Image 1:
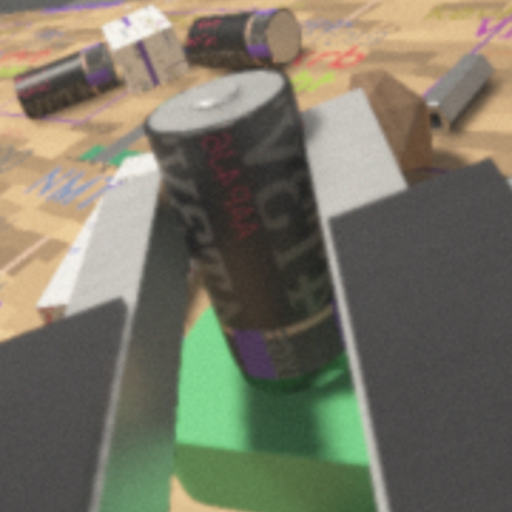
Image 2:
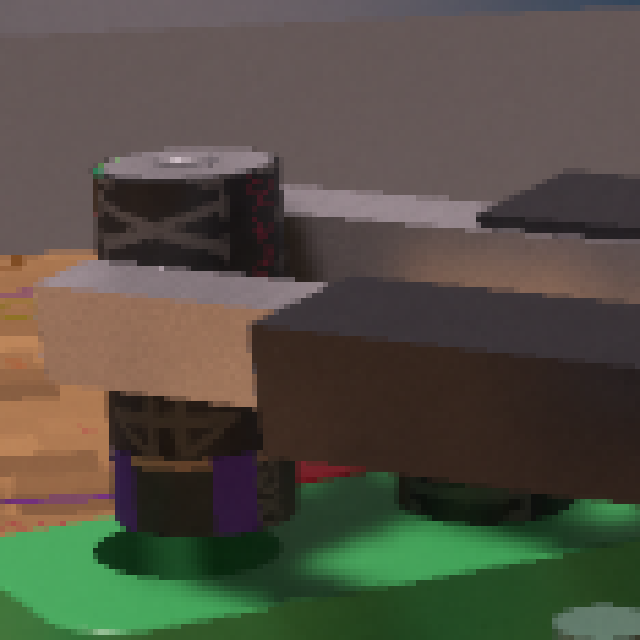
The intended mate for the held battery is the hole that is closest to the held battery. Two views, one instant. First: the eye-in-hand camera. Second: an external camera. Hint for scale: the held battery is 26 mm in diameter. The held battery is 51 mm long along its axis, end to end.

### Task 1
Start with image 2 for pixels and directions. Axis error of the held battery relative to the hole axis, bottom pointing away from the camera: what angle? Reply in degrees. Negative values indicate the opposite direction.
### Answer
-4
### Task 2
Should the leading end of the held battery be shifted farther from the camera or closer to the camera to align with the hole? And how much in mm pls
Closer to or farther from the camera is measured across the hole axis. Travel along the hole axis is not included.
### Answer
2.1 mm farther
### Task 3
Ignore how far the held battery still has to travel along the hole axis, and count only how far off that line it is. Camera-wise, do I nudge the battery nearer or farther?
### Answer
farther
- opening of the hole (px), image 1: (300, 345)
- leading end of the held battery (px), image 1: (294, 336)
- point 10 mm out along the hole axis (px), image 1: (285, 308)
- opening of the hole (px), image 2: (187, 549)
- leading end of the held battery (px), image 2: (207, 515)
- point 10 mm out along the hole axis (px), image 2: (185, 482)
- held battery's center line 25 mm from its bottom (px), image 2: (197, 341)
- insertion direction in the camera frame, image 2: [0.02, 0.92, 0.38]
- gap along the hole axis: 5.6 mm
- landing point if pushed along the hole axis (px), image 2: (208, 553)
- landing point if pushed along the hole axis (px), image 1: (303, 356)
